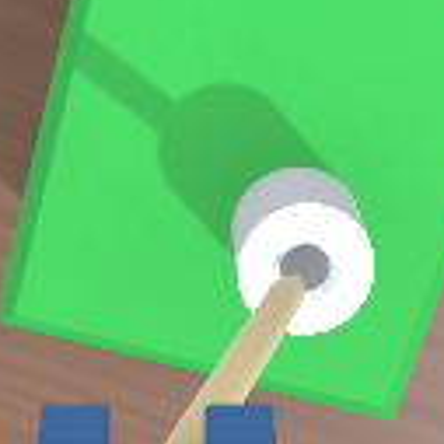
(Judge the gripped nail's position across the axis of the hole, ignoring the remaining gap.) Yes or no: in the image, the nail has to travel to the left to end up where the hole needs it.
No
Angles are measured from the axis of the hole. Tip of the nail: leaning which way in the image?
Right
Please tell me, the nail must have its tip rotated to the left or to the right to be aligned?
To the left.
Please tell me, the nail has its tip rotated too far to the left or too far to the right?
Too far to the right.
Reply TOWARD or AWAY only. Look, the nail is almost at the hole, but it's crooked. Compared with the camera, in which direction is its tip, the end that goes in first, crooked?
AWAY
